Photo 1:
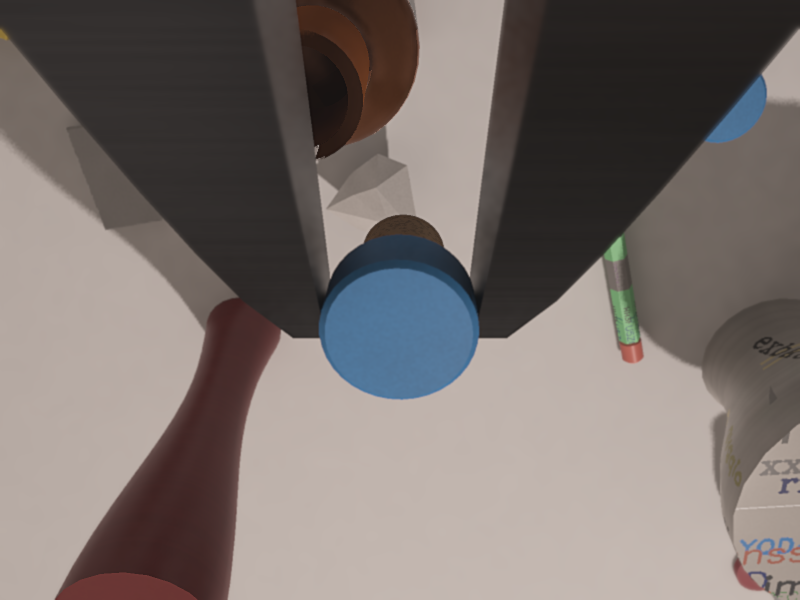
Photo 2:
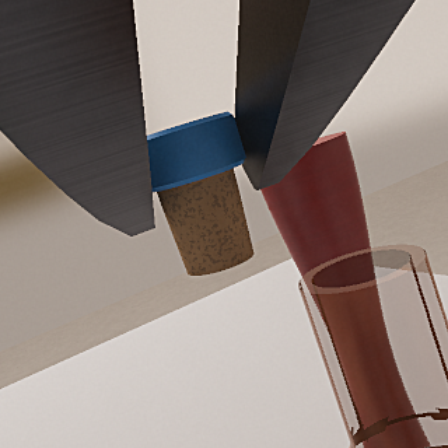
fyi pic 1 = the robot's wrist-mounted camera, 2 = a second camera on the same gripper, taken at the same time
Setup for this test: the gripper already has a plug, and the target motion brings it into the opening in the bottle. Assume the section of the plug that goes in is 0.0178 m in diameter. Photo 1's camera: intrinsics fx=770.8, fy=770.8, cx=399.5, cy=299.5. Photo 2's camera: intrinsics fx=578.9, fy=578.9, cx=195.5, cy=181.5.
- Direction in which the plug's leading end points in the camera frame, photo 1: [0.03, -0.45, 0.89]
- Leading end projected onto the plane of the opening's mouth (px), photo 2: [226, 280]
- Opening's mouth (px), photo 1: [296, 98]
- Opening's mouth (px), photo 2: [359, 267]
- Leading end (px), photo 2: [220, 262]
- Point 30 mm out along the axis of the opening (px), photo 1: [271, 146]
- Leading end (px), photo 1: [403, 253]
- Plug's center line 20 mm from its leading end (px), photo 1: [400, 300]
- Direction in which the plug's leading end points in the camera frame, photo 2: [0.30, 0.95, 0.07]
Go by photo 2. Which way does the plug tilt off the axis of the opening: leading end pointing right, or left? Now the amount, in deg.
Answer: 2° left
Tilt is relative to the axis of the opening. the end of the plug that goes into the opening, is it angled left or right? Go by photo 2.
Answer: left
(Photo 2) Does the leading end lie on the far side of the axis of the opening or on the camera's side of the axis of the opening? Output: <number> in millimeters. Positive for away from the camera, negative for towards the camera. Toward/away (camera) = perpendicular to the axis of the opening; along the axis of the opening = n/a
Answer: 22
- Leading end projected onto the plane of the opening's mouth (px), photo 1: [403, 244]
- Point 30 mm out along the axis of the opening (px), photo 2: [310, 115]
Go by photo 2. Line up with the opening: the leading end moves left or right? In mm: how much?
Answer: 27 mm right
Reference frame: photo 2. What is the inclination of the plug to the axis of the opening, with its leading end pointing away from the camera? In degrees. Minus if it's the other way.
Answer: 0
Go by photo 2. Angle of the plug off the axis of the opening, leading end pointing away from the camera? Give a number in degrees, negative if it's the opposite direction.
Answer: 0
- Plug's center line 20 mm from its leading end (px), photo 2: [194, 179]
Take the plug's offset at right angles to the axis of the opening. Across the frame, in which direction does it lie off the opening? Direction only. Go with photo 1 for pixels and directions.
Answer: right
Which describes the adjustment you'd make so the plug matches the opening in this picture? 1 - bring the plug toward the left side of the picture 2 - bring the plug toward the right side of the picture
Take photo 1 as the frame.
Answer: 1
